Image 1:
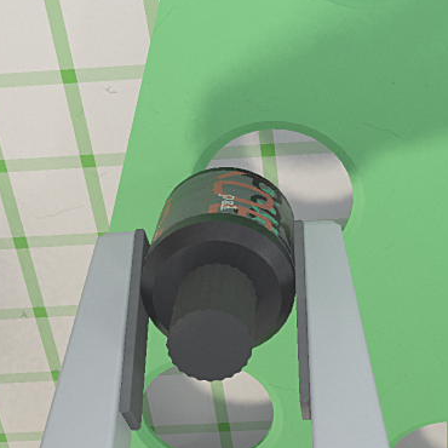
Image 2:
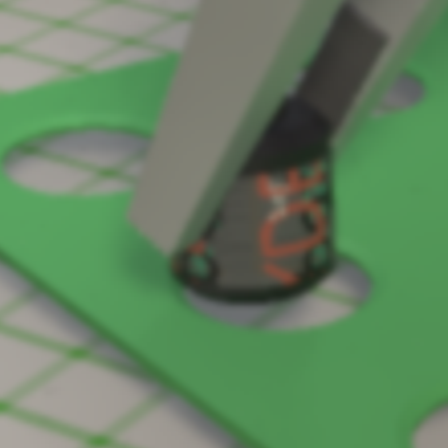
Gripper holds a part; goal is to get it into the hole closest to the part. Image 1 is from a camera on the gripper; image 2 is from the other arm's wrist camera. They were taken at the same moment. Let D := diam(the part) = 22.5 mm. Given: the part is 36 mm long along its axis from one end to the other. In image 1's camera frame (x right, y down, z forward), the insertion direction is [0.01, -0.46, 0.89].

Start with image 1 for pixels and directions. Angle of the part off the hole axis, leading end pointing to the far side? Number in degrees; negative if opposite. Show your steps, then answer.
Leading end at (228, 223)
30 mm back along its center line: (213, 322)
If it were straight, that would be at (203, 336)
The difference has a component of 14.9 px to the near side
At about 5.82 px/mm, that's 14.9 / 5.82 = 2.6 mm
Its rear end leans asin(2.6 / 30) = 5° that way, so its leading end points to the far side
Final answer: 5
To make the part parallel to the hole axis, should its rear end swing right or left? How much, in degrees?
left, 2 degrees
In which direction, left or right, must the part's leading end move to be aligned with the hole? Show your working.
Leading end at (228, 223), hole at (276, 201)
Gap along the axis ≈ 3.9 mm
Pushed straight in, it lands at (231, 212)
Its miss has a component of 42.6 px left
Scale that way ≈ 5.83 px/mm
Offset = 42.6 / 5.83 = 7.3 mm
Final answer: right
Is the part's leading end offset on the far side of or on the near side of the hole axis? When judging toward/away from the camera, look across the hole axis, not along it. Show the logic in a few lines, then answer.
Image 1: leading end at (228, 223), hole at (276, 201)
Image 2: leading end at (254, 277), hole at (278, 276)
Let g be the gap along the axis, d the offset away from image 1's camera, and s the offset to the right in image 1
s ≈ -7.3 mm
In image 1 it looks 4.7 mm out along the axis: 0.5 g + 0.87 d + 0.04 s = 4.7
In image 2 it looks -0.1 mm out along the axis: 0.88 g - 0.36 d + 0.31 s = -0.1
Solving: g = 3.9 mm, d = 3.5 mm
Final answer: far side
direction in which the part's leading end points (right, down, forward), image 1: [-0.04, -0.39, 0.92]
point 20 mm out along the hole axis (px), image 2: (276, 147)
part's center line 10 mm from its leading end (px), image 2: (250, 209)
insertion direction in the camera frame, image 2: [-0.07, 0.87, 0.49]
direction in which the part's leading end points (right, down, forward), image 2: [-0.03, 0.91, 0.42]
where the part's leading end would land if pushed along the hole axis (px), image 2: (255, 302)
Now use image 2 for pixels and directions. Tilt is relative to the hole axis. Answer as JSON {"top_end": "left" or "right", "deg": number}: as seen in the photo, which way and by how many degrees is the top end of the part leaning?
{"top_end": "left", "deg": 2}
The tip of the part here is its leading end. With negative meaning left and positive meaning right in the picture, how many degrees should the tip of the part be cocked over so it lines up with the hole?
-2°
